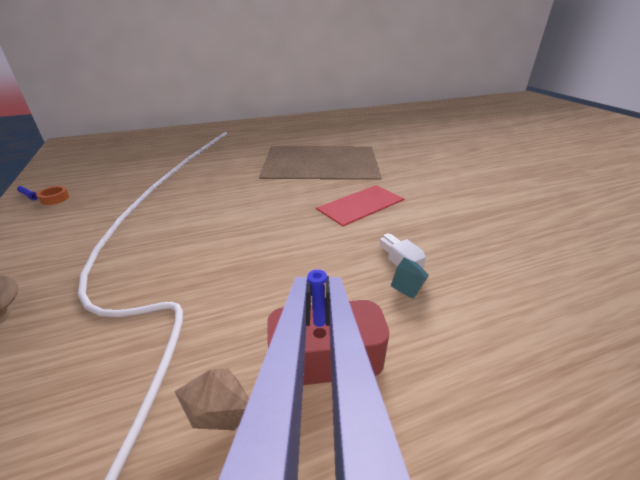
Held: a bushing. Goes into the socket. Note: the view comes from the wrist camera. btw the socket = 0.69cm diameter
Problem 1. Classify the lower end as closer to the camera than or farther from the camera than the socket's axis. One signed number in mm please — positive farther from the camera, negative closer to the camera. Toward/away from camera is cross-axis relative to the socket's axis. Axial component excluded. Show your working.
Lower end at (319, 321), socket at (319, 332)
Gap along the axis ≈ 9.9 mm
Pushed straight in, it lands at (319, 335)
Its miss has a component of 2.6 px closer to the camera
Scale that way ≈ 1.56 px/mm
Offset = 2.6 / 1.56 = 1.7 mm
So: -1.7

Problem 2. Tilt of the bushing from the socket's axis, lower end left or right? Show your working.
Lower end at (319, 321)
20 mm back along its center line: (317, 291)
If it were straight, that would be at (319, 291)
The difference has a component of 1.7 px left
At about 2.19 px/mm, that's 1.7 / 2.19 = 0.8 mm
Its back end leans asin(0.8 / 20) = 2° that way, so its lower end points right
So: Right

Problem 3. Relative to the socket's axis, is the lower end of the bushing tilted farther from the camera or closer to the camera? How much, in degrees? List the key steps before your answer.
If it were straight, the bushing would be seen about 42° from end-on
It's seen about 43° from end-on
Its back end leans 43 - 42 = 1° farther from the camera, so its lower end points closer to the camera
So: Closer, 1 deg

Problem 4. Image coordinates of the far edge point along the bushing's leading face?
(319, 317)

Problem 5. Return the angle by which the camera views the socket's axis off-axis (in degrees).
40 deg

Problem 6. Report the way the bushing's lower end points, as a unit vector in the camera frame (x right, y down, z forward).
[0.04, 0.83, 0.56]

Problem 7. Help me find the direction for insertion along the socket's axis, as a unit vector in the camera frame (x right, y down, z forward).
[0.00, 0.82, 0.57]

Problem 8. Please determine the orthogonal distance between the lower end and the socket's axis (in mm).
1.6 mm
